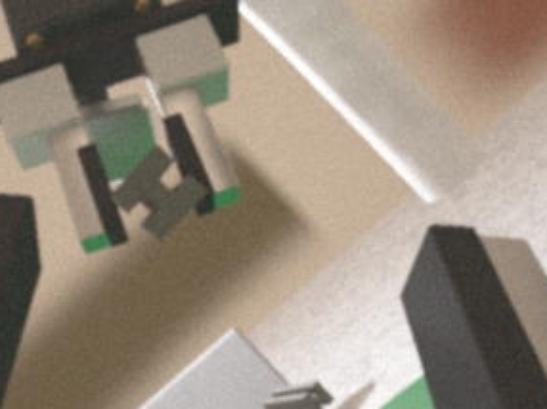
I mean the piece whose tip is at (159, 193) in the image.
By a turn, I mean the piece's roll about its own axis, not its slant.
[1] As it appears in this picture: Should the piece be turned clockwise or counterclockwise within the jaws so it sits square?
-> Clockwise
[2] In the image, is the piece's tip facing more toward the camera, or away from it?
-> Toward
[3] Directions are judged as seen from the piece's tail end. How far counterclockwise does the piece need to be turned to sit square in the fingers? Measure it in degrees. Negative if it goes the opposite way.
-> 28.0
